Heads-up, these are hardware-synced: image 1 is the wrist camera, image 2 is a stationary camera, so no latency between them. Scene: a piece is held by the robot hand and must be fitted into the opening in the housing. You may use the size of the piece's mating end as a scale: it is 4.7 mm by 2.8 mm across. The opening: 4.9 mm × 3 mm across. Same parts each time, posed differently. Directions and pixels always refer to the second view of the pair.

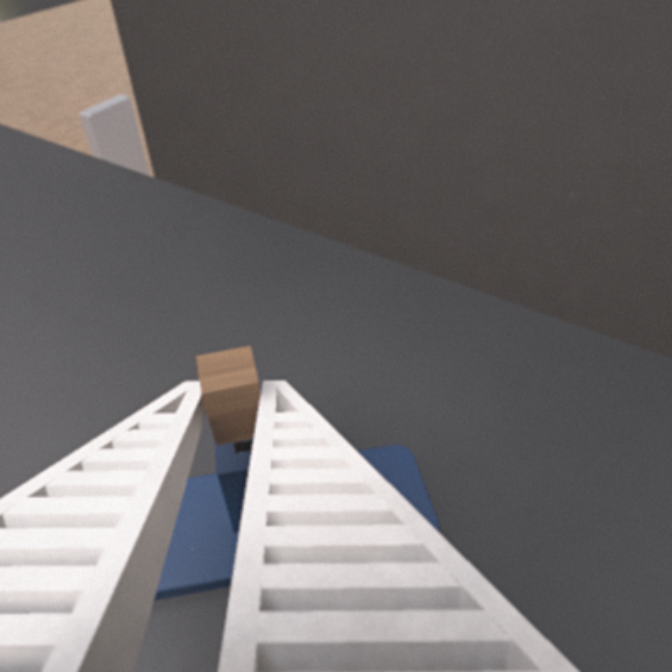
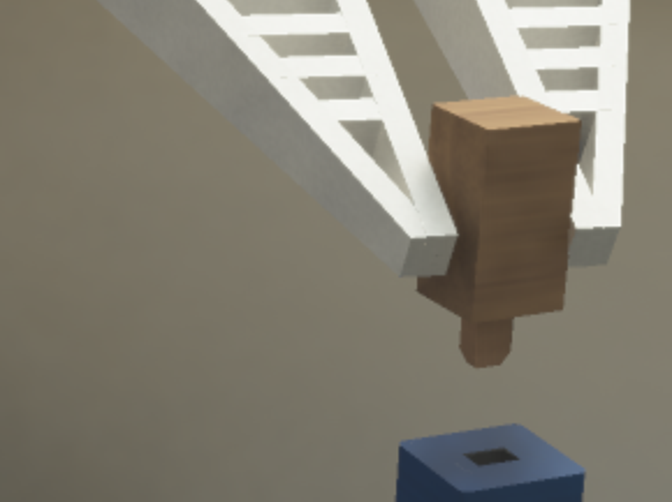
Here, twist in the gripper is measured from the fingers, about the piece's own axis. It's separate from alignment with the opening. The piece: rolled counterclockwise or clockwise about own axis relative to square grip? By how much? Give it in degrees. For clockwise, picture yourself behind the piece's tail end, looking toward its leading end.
13° counterclockwise
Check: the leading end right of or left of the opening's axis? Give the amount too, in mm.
1.6 mm left
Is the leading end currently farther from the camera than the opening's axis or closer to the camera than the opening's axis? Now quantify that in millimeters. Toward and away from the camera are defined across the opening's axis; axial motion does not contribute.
2.4 mm farther
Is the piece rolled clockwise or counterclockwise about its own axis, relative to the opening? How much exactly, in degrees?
3° counterclockwise
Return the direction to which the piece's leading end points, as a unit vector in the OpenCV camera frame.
[-0.06, 0.97, 0.21]

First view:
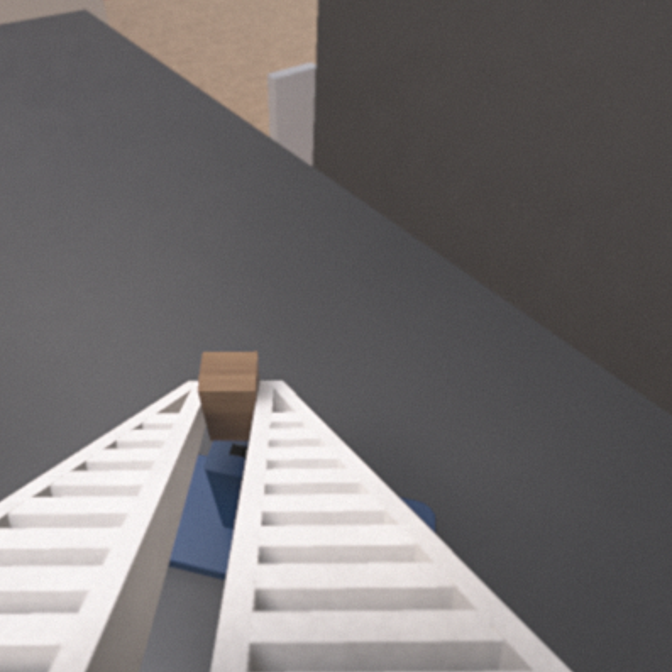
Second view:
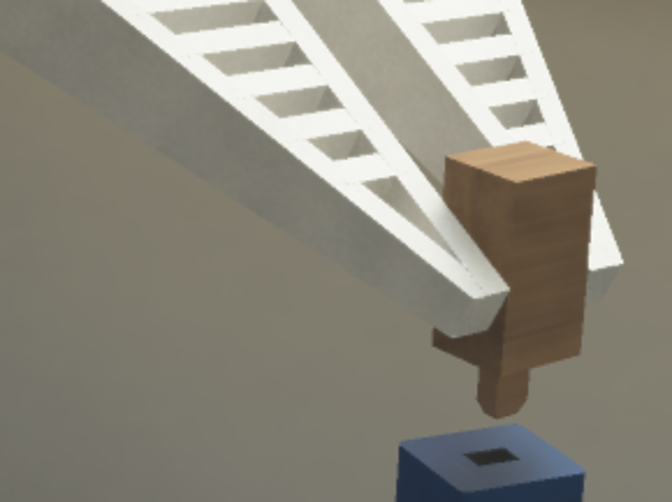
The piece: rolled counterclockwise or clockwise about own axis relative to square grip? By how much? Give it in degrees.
0°
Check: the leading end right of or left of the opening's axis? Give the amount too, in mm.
0.6 mm right
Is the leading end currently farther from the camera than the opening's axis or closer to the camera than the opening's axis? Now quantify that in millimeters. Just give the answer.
1.0 mm closer
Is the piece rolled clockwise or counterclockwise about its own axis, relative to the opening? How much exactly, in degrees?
13° counterclockwise
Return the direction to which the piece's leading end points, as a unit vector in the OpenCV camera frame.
[-0.05, 0.97, 0.22]

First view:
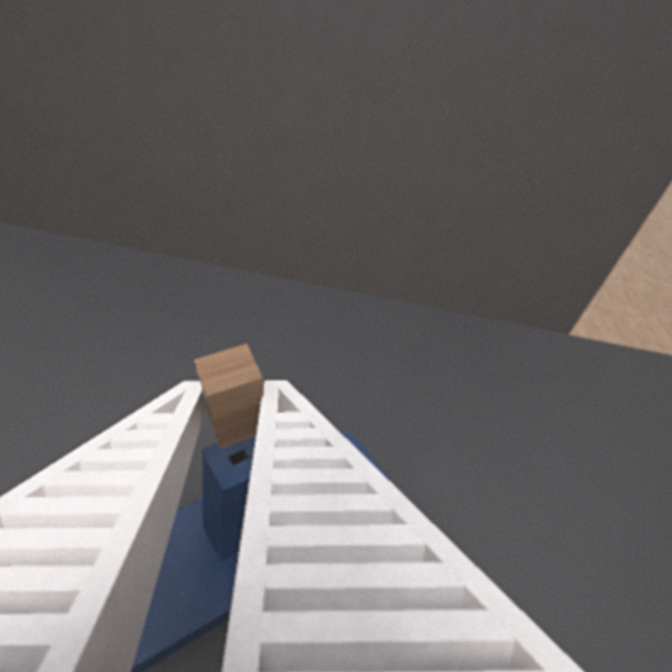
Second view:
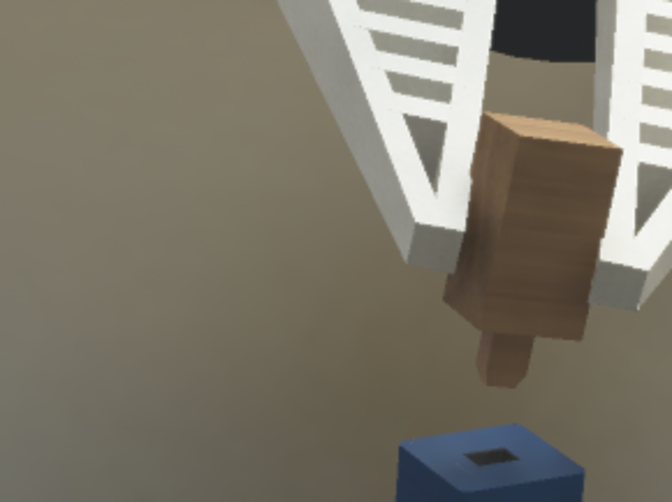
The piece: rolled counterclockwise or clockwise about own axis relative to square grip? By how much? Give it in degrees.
22° counterclockwise
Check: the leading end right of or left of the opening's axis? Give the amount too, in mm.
0.0 mm
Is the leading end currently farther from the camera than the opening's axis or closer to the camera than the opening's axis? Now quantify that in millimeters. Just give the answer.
0.1 mm closer
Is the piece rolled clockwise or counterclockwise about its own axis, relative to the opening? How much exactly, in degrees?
10° clockwise
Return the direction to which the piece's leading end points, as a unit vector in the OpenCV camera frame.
[-0.19, 0.97, 0.14]

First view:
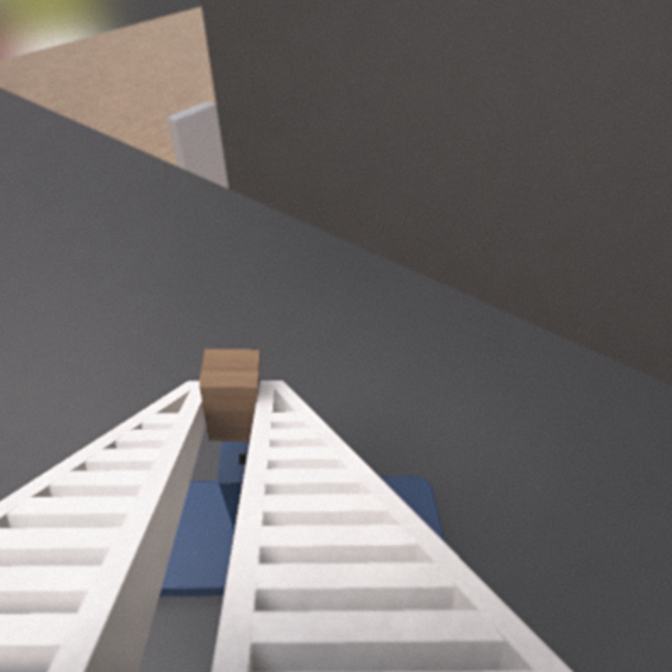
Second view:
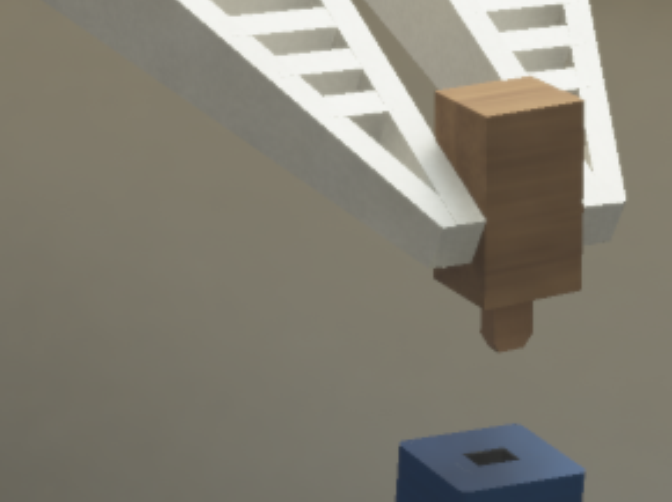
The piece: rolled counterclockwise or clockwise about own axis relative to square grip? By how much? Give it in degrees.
0°
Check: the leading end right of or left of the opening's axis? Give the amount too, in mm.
0.6 mm right
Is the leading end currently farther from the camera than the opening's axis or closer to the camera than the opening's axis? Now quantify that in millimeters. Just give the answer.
1.6 mm farther
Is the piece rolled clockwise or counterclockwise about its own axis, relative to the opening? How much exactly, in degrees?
0°
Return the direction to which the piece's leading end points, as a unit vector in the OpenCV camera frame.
[0.02, 0.97, 0.25]

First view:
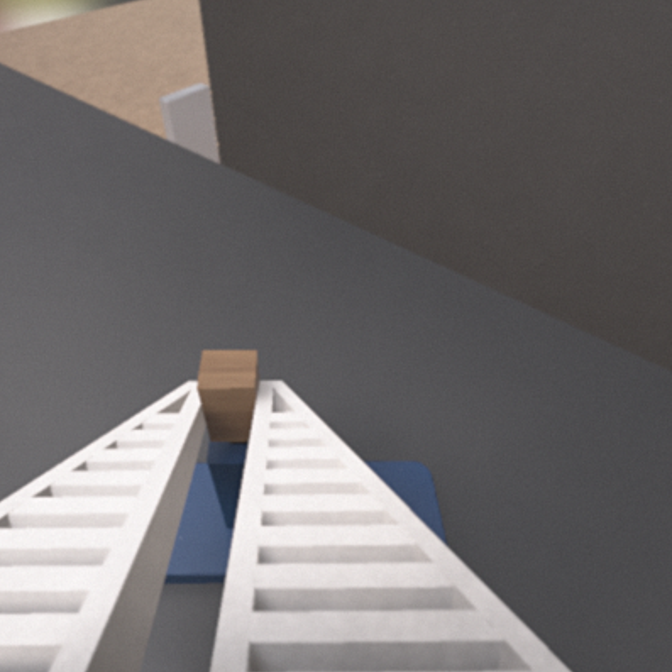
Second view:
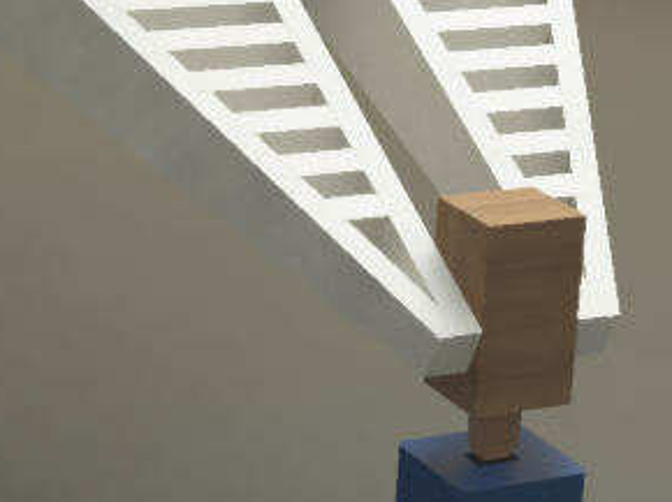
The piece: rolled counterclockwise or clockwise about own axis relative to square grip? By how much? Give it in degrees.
0°
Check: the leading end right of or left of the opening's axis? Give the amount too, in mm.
0.0 mm
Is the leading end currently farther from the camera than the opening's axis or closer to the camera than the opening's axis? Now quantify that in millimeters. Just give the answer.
0.0 mm
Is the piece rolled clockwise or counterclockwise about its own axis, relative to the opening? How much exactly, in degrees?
0°
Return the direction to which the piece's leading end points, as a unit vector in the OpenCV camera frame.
[-0.05, 0.97, 0.22]
